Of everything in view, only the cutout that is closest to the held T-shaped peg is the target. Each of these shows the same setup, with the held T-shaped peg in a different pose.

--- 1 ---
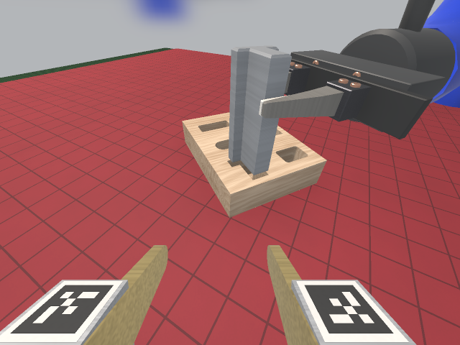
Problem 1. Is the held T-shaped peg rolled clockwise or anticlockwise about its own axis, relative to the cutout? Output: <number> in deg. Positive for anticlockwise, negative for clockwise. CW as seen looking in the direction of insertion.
0
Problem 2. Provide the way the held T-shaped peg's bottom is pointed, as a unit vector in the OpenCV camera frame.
[-0.03, 0.75, 0.66]

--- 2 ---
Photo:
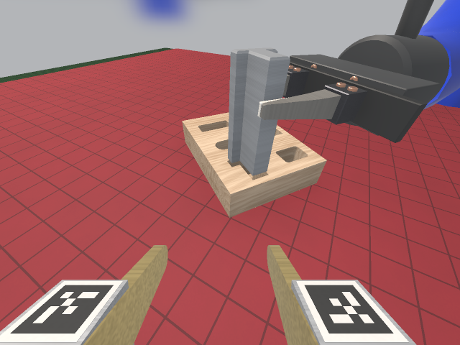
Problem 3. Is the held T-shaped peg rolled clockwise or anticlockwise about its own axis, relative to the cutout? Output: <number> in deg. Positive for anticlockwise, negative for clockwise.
0
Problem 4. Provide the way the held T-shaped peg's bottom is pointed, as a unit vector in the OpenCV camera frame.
[-0.03, 0.75, 0.66]

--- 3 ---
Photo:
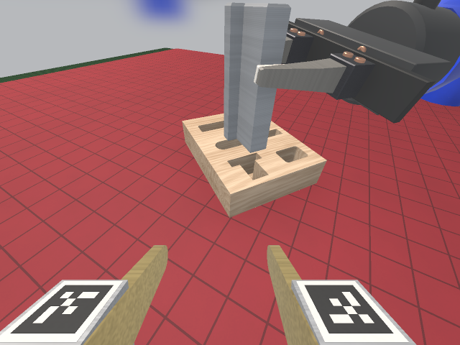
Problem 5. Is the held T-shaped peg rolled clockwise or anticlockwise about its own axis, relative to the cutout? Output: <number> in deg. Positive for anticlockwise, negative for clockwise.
-1
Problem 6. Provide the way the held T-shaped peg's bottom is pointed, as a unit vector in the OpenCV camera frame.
[-0.03, 0.75, 0.66]

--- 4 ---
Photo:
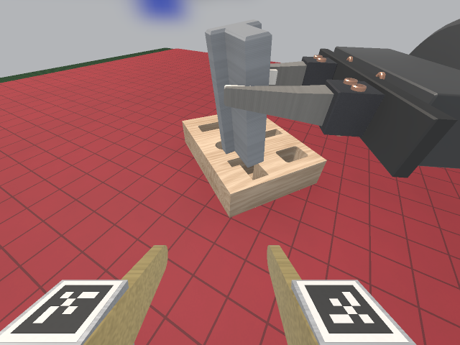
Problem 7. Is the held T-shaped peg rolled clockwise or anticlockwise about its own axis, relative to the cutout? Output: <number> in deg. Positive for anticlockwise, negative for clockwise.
-1
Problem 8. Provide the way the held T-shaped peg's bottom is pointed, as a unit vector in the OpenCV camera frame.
[0.08, 0.66, 0.74]

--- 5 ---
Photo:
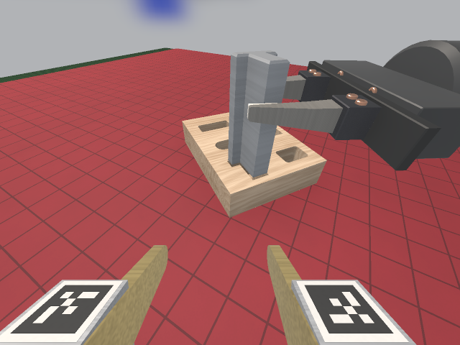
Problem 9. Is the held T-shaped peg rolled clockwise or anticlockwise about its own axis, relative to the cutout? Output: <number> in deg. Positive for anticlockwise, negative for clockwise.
0
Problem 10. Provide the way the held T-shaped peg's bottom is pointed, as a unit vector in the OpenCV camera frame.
[-0.03, 0.75, 0.66]

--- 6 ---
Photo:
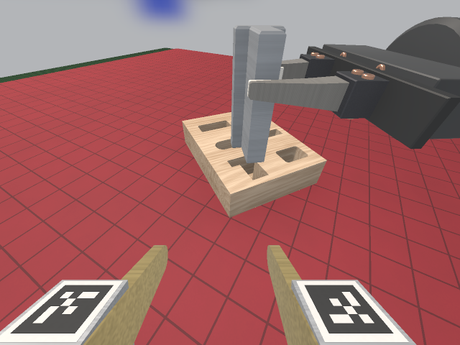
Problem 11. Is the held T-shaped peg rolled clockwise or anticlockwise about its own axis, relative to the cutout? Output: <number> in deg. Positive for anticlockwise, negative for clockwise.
-18
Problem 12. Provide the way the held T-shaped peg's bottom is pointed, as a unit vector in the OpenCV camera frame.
[-0.02, 0.74, 0.67]

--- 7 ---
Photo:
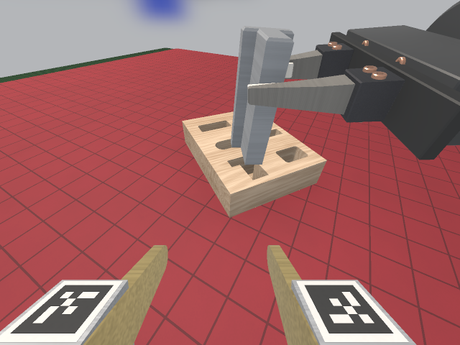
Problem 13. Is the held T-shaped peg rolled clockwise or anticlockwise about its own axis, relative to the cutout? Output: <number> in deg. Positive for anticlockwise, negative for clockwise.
-20
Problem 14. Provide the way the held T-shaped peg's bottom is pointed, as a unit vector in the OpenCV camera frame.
[-0.07, 0.70, 0.71]

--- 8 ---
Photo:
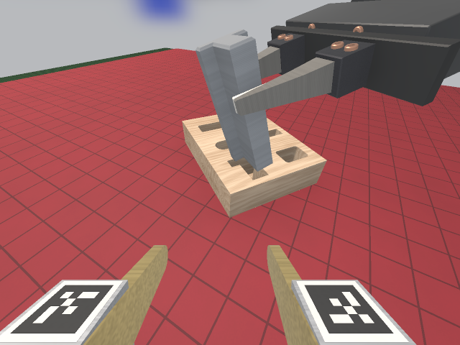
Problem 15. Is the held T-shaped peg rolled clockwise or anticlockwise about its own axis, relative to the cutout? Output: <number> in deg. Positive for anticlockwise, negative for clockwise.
-1
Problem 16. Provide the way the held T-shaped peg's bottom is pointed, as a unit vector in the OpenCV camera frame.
[0.26, 0.68, 0.68]
